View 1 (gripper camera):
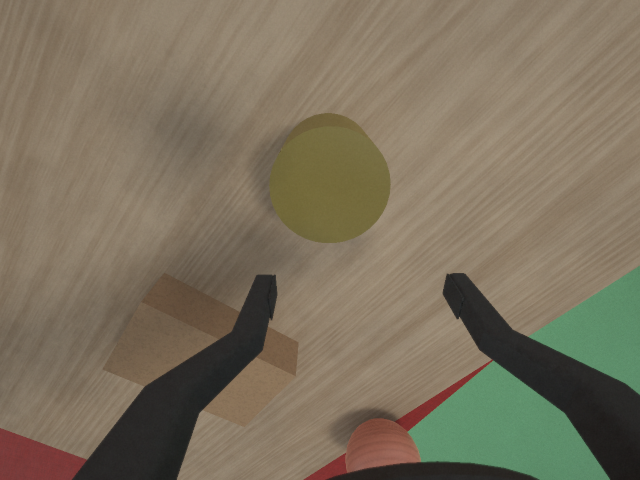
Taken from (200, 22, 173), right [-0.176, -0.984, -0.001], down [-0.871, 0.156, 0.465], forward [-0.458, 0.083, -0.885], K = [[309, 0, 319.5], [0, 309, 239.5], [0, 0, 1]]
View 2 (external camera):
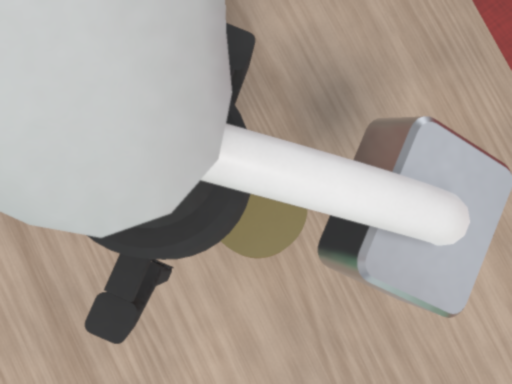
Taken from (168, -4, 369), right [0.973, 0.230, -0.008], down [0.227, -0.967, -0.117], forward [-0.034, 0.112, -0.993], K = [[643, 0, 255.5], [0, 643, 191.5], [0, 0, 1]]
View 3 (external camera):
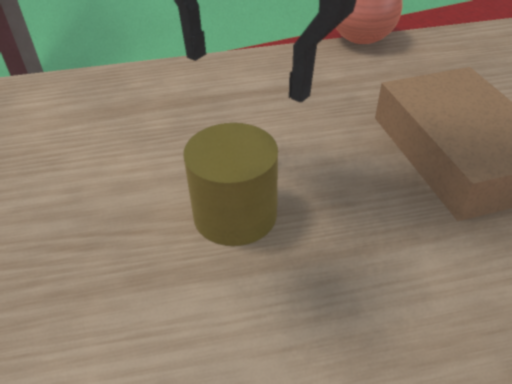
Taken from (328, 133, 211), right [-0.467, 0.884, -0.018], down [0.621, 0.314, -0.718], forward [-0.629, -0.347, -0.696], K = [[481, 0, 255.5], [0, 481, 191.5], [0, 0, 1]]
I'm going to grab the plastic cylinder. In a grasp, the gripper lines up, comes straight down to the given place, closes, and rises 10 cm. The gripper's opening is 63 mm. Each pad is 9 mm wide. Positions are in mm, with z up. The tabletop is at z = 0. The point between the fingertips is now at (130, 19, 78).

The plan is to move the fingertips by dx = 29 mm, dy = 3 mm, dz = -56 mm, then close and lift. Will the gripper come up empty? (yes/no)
no

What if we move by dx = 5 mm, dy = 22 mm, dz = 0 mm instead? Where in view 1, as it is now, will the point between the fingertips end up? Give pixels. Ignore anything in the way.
(300, 282)

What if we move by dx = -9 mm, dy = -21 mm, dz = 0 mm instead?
(417, 294)

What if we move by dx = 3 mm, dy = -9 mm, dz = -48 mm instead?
(365, 220)

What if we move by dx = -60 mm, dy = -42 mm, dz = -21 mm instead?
(450, 341)
